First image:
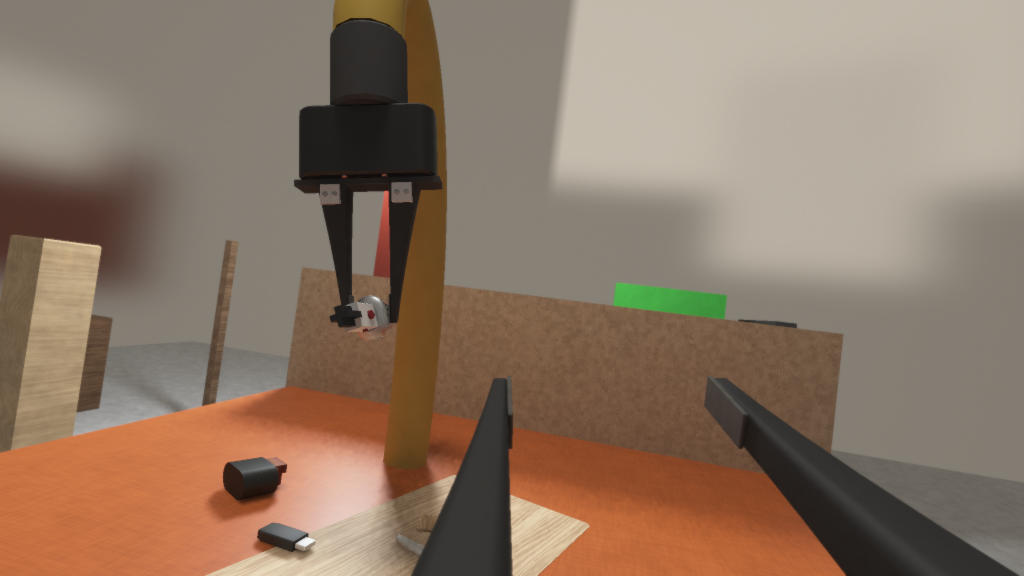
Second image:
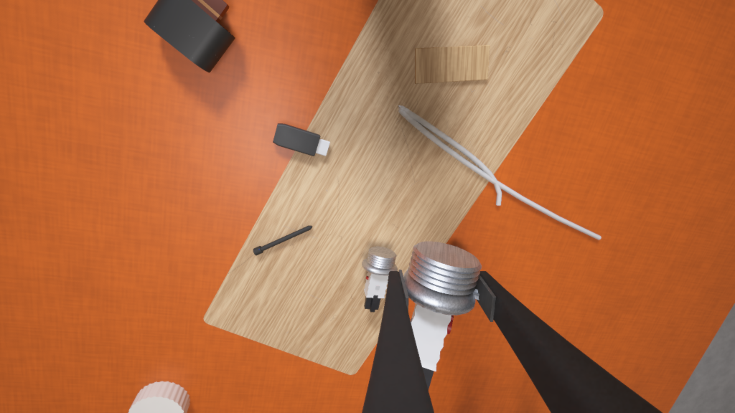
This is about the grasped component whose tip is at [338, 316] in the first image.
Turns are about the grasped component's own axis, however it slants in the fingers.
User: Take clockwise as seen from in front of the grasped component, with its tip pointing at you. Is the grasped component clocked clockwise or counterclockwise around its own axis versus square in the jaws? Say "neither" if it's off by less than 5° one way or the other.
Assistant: counterclockwise
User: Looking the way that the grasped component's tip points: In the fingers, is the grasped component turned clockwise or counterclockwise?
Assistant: clockwise
